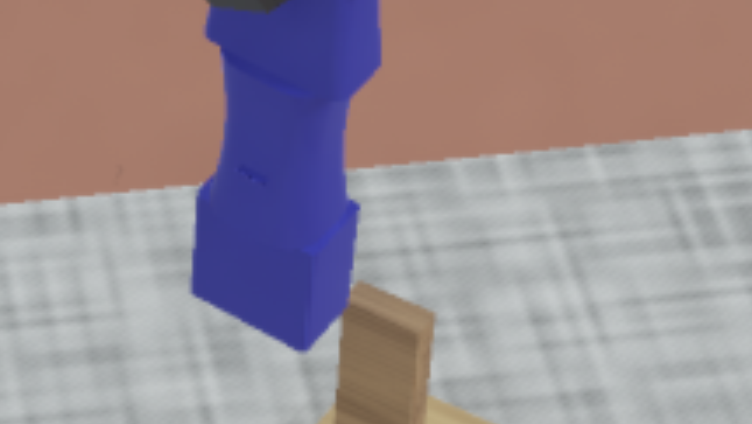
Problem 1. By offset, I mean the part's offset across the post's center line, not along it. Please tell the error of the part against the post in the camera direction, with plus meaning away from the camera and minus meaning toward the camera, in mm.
-1.0 mm

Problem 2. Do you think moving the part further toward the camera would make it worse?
Yes

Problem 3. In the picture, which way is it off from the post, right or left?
left

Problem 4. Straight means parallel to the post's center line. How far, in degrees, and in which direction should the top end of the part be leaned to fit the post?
2° to the left

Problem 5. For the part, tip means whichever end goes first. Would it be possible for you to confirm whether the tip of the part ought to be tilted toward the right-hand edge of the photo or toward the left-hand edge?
It ought to be tilted toward the right-hand edge.

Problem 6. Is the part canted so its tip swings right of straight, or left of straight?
Left

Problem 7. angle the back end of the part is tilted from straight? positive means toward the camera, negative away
+5°
